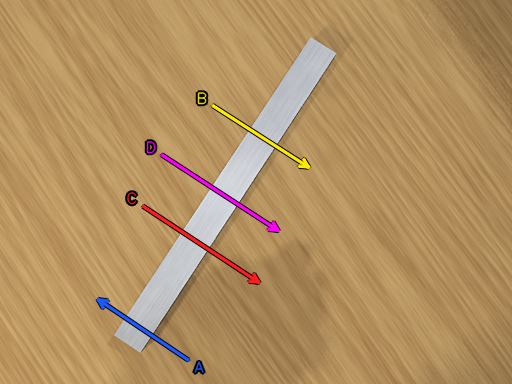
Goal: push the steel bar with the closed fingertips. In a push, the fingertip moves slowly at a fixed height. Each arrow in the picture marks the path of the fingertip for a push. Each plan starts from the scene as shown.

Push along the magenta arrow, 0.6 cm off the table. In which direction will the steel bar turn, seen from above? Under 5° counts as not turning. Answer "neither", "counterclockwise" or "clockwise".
counterclockwise

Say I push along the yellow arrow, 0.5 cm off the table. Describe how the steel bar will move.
It slides, and turns clockwise by about 25° (seen from above).

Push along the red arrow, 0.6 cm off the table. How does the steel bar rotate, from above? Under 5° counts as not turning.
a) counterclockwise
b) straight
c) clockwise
a
